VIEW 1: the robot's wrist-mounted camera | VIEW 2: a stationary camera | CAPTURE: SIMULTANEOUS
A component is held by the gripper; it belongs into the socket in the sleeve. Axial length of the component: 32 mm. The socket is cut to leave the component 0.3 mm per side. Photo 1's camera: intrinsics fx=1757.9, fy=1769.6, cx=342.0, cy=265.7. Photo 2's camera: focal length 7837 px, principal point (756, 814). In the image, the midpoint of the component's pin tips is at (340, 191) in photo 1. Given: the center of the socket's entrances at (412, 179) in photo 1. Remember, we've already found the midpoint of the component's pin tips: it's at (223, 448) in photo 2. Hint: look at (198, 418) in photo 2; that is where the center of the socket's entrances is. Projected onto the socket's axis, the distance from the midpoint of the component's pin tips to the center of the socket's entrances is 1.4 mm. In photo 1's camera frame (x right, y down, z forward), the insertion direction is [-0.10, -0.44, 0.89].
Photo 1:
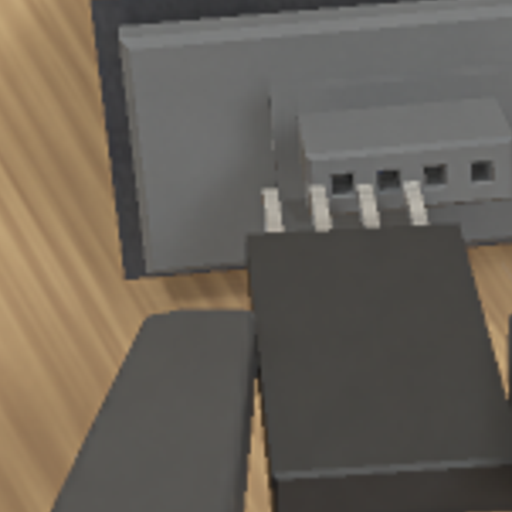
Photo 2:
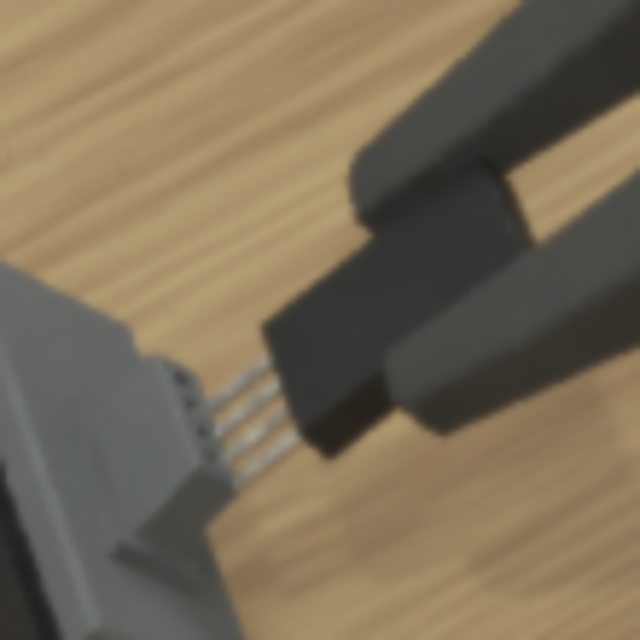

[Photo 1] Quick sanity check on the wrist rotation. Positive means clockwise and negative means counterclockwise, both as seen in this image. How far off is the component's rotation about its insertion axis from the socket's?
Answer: 3°
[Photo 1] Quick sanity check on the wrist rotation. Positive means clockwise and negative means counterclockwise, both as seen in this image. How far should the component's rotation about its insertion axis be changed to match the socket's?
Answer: -3°
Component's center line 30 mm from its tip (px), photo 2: (499, 234)
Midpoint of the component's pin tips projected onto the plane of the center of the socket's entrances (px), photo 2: (212, 459)
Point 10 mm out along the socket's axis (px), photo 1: (431, 235)
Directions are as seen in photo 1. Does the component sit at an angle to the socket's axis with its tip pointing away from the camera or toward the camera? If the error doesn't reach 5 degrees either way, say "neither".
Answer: Toward
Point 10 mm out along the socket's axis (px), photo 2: (274, 338)
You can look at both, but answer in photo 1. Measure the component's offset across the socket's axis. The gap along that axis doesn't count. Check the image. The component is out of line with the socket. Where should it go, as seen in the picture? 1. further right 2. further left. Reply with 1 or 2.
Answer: 1
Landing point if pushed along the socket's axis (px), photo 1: (338, 183)
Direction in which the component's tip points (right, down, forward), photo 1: [-0.11, -0.60, 0.80]
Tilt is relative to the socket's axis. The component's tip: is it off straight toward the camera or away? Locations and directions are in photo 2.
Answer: Toward, by 7°.
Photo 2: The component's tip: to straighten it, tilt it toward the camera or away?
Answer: Away, by 7°.
